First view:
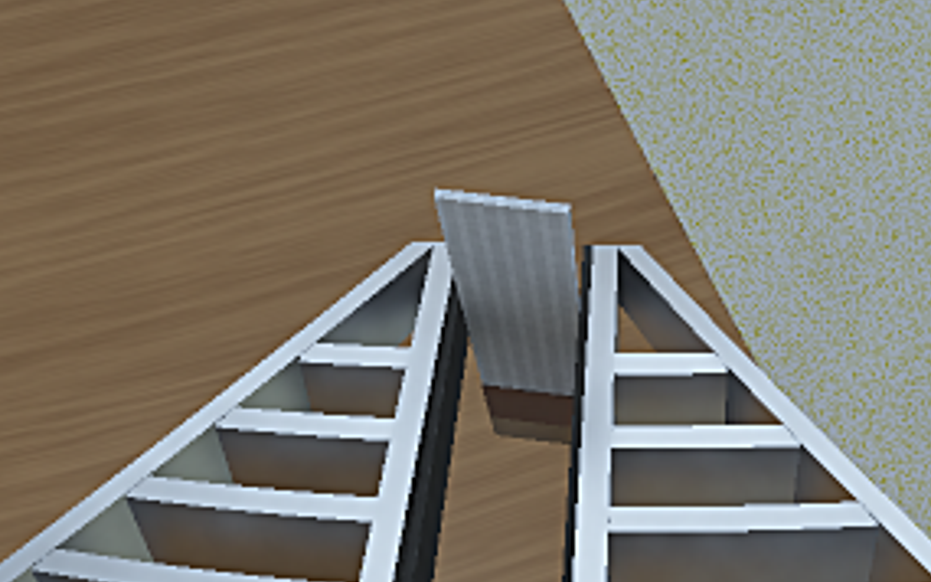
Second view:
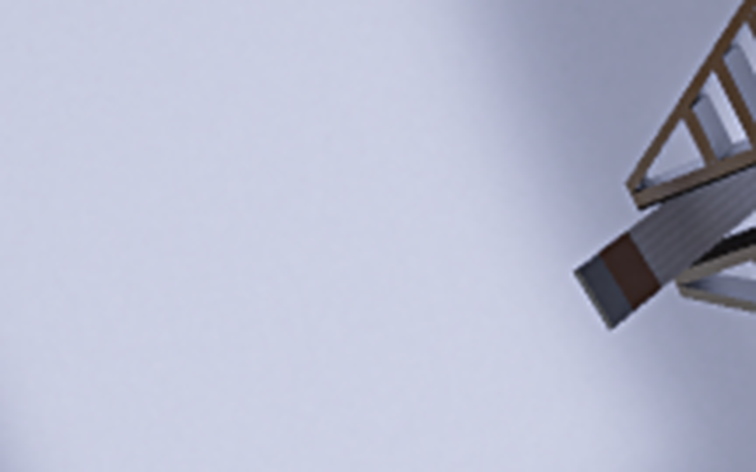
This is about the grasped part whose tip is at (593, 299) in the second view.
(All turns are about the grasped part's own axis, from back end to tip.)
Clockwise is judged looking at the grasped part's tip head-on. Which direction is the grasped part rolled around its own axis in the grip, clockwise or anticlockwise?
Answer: anticlockwise
